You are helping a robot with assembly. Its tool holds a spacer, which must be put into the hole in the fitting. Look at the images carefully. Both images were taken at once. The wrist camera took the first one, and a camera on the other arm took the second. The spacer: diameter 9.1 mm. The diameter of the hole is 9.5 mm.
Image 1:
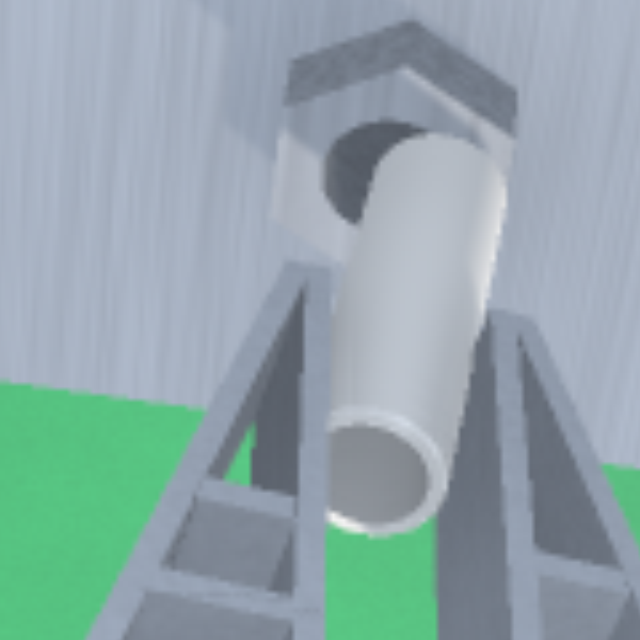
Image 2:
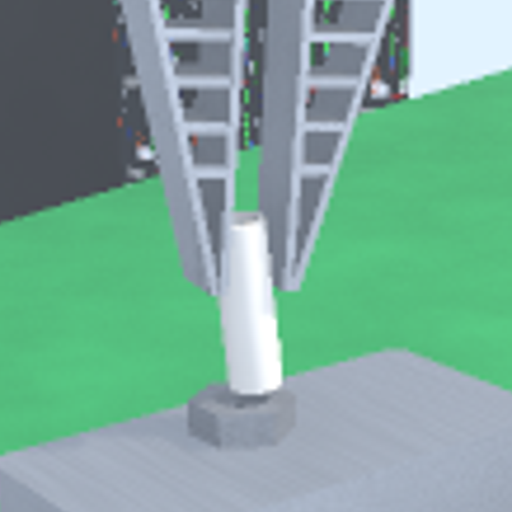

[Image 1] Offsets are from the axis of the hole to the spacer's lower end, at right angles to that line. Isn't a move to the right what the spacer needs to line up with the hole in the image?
No
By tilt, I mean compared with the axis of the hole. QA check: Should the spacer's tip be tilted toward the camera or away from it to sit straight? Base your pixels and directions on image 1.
The tip should be tilted 1.6° toward the camera.
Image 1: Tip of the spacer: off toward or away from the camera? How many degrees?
Away, 1.6°
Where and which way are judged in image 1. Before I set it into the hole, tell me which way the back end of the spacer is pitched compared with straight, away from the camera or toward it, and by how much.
Toward the camera by 1.6°
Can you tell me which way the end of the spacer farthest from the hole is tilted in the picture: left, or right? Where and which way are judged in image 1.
Left
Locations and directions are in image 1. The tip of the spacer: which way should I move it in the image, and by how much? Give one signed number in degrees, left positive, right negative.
5.0°
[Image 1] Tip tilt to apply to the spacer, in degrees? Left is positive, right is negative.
+5.0°
